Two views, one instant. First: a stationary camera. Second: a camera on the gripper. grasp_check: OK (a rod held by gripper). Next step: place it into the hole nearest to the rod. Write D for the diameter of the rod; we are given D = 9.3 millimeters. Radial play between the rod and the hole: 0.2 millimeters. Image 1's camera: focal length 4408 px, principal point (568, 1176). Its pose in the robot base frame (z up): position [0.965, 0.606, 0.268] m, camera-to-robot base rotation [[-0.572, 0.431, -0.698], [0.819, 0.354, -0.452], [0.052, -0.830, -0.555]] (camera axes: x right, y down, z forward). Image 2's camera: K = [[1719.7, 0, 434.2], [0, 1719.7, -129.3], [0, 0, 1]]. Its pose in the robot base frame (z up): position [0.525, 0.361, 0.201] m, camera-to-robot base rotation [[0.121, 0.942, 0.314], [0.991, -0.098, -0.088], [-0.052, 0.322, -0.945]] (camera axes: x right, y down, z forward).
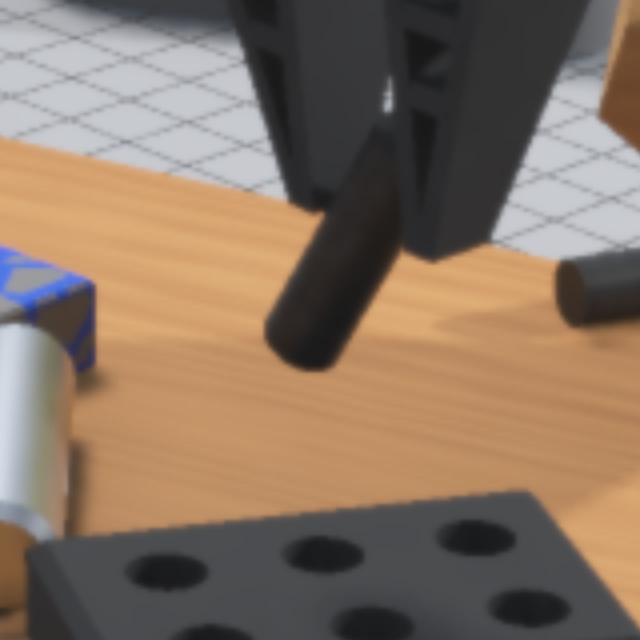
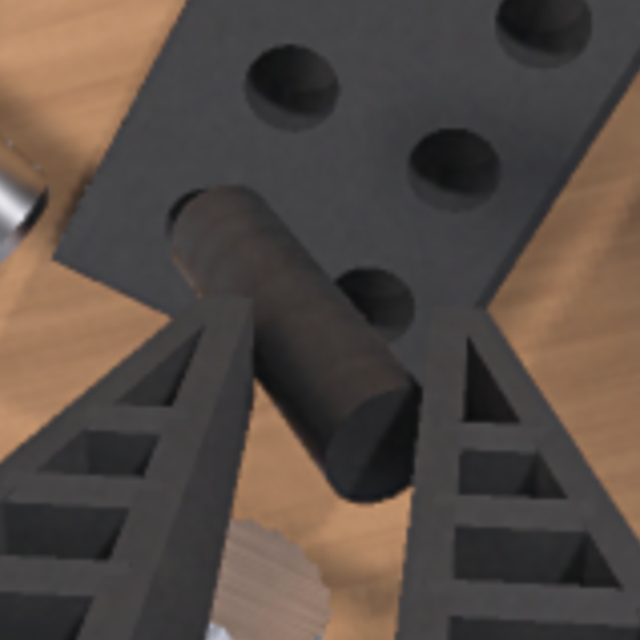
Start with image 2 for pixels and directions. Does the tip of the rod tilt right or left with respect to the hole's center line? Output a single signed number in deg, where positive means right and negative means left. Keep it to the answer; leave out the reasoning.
-29
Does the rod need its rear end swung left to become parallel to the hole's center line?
yes
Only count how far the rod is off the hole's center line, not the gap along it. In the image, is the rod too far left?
Yes
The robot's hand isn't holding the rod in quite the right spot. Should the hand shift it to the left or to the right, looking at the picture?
It should shift it to the right.
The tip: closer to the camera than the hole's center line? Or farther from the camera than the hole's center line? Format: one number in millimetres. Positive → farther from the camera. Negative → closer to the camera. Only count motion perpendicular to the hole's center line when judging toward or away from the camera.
2
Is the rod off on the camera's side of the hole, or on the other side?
the other side
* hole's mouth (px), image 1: (322, 554)
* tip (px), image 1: (301, 340)
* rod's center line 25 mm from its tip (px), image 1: (388, 188)
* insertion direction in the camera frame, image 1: [-0.05, 0.83, 0.55]
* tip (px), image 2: (221, 233)
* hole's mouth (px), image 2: (291, 88)
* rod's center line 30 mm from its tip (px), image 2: (371, 429)
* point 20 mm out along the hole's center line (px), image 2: (262, 187)
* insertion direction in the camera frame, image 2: [0.05, -0.32, 0.95]
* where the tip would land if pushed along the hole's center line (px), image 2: (264, 99)
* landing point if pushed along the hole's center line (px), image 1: (297, 550)
